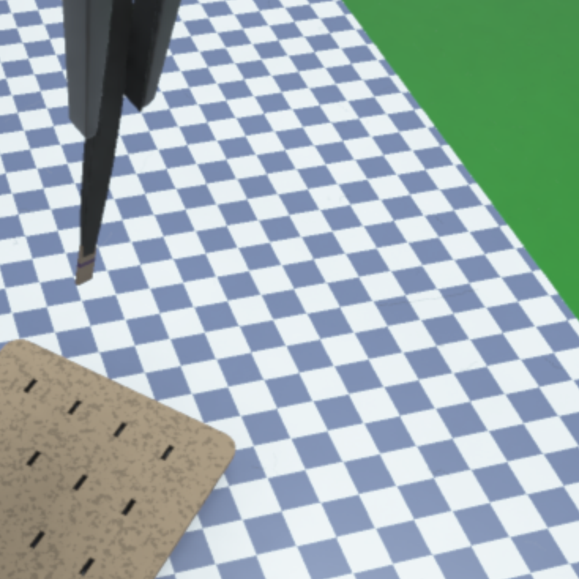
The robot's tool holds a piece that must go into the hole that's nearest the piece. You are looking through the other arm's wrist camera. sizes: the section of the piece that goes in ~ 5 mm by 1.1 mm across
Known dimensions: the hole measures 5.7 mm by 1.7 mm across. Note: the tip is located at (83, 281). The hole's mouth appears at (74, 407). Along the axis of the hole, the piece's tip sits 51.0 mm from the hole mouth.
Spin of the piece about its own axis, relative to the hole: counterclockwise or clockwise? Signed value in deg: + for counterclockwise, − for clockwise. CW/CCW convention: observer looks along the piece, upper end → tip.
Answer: -13
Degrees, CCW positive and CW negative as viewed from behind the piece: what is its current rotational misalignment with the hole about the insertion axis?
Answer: -13°
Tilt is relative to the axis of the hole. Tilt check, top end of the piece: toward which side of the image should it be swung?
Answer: Left
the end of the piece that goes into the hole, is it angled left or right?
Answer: left
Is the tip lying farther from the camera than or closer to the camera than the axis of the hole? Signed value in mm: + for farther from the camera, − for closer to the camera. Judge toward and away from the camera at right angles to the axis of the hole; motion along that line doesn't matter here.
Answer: -3.0
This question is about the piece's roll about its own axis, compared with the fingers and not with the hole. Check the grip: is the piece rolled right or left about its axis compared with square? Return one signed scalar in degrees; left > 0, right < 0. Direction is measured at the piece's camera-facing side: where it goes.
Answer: -9
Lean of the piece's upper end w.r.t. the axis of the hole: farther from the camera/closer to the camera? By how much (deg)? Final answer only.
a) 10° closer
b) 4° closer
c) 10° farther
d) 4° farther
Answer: c
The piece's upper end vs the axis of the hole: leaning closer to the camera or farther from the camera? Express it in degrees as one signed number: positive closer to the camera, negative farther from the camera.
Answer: -10
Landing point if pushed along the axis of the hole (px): (85, 415)
